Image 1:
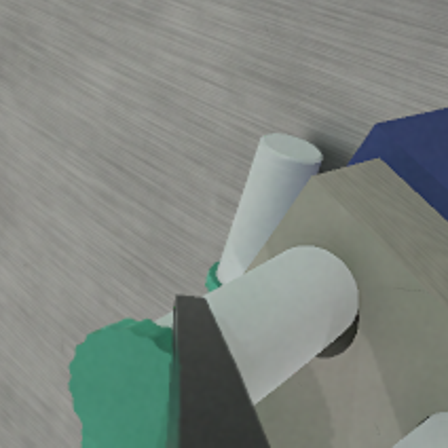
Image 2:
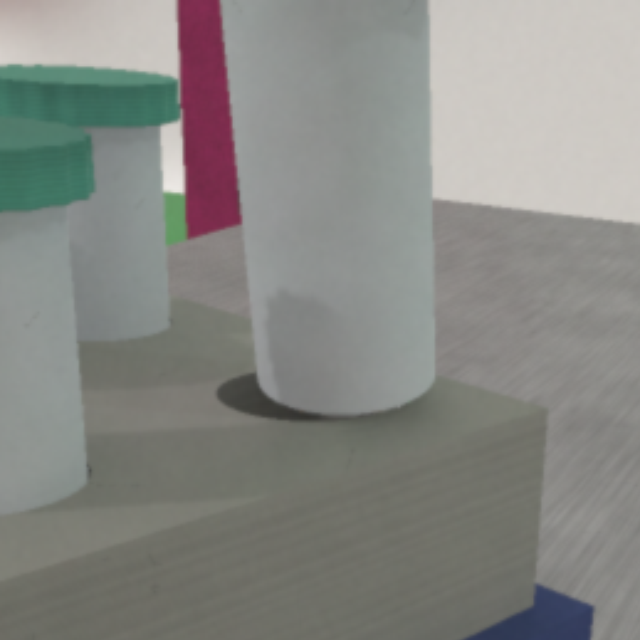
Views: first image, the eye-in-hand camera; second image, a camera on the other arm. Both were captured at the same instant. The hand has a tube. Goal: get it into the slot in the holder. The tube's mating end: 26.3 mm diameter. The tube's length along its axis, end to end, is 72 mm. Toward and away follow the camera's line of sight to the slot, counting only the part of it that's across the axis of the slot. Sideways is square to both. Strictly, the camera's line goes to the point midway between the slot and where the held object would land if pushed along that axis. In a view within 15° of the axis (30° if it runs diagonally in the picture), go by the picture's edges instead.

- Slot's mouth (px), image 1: [315, 310]
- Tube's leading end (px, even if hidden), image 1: [313, 292]
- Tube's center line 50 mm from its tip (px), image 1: [202, 366]
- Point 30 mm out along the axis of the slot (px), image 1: [239, 344]
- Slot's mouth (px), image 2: [307, 393]
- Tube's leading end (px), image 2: [347, 380]
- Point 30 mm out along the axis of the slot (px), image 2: [306, 189]
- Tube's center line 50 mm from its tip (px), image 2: [327, 25]
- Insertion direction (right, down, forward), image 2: [-0.07, 0.90, 0.42]
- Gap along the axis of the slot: 2.9 mm
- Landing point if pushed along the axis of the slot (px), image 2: [347, 399]
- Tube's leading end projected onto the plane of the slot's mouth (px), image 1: [319, 289]
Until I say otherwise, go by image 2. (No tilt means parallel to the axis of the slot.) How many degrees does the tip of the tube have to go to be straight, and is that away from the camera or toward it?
9°, toward the camera
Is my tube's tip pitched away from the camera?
Yes.
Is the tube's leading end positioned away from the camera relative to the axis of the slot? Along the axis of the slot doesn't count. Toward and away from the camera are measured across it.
No
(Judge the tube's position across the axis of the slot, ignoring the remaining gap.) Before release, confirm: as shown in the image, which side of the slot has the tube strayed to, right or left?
Right
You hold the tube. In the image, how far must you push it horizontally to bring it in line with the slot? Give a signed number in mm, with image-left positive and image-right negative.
+5.9 mm
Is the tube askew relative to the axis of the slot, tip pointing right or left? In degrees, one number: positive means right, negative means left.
4
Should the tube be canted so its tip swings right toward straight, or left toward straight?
Left
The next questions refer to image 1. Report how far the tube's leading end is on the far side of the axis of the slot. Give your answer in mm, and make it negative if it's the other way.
-4.3
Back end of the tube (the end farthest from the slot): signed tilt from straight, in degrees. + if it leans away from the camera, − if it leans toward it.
-7°
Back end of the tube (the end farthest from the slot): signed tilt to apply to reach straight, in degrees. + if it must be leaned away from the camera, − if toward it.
7°
